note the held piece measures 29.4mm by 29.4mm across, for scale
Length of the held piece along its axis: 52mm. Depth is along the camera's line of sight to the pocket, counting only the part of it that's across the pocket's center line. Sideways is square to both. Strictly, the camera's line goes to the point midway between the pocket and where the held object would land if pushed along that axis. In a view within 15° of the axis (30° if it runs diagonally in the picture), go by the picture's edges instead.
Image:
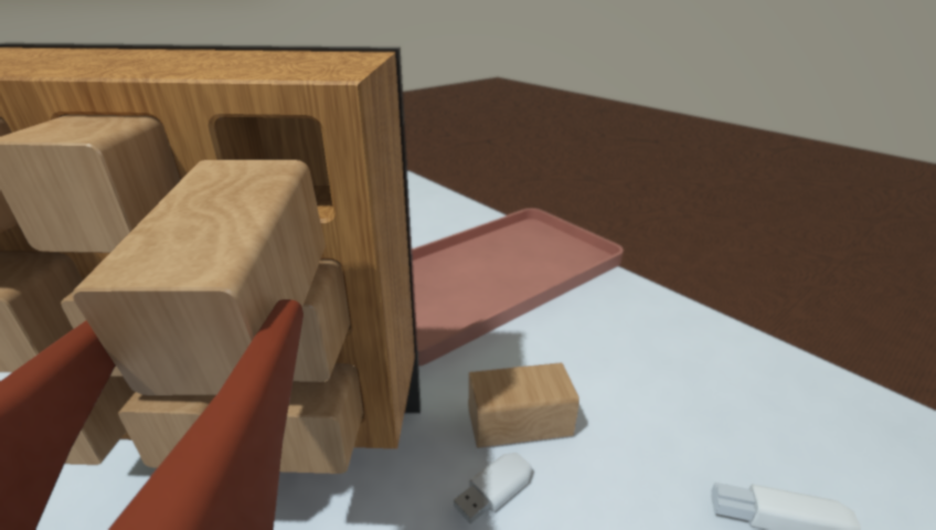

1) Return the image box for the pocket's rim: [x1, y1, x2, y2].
[209, 117, 333, 220]
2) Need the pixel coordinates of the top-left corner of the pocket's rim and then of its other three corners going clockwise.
(209, 117), (318, 119), (333, 220), (235, 218)
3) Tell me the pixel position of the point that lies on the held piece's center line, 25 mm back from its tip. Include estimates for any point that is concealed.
(231, 262)
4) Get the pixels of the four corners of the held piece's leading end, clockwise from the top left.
(196, 161), (306, 161), (325, 250), (228, 250)
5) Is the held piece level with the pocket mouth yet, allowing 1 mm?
No
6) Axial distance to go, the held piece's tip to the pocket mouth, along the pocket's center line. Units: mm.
10.9 mm
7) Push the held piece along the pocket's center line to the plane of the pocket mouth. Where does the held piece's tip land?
(279, 193)
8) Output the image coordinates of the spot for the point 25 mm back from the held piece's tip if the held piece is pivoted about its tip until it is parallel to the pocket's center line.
(223, 252)
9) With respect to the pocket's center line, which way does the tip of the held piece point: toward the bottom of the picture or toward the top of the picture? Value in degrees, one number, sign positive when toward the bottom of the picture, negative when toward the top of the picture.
-7
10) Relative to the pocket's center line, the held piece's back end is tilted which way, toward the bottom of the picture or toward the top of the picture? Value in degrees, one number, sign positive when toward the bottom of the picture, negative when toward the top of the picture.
+7
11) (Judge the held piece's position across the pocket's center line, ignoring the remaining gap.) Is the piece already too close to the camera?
No
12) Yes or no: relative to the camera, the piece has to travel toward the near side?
Yes
